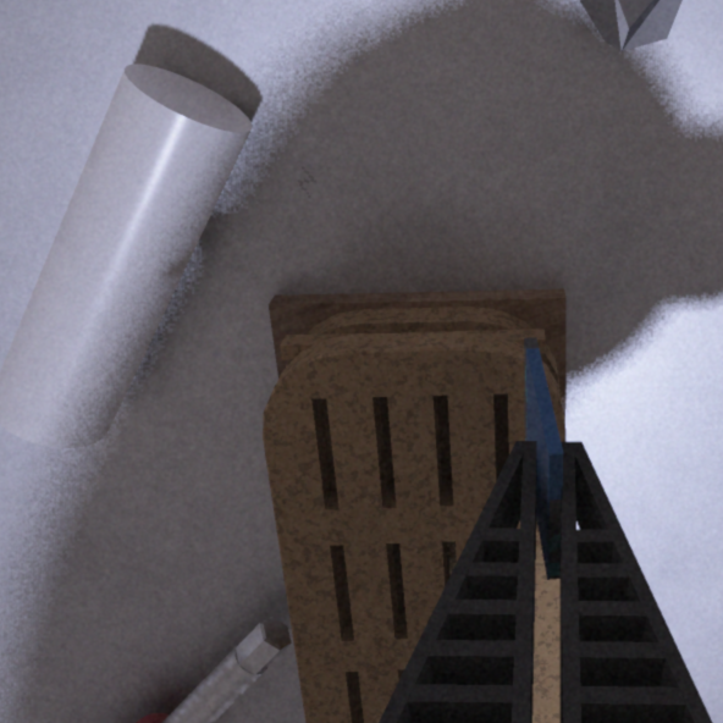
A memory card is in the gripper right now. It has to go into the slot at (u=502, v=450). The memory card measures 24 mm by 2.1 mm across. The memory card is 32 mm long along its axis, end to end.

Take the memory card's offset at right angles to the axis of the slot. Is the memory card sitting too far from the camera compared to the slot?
No
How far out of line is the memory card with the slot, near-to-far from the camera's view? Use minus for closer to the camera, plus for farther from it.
-16.3 mm
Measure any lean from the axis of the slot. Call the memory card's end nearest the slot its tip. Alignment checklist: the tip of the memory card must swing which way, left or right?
right
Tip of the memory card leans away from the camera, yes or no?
No
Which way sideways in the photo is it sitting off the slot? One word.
right
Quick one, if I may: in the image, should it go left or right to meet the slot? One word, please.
left
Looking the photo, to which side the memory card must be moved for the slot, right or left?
Left
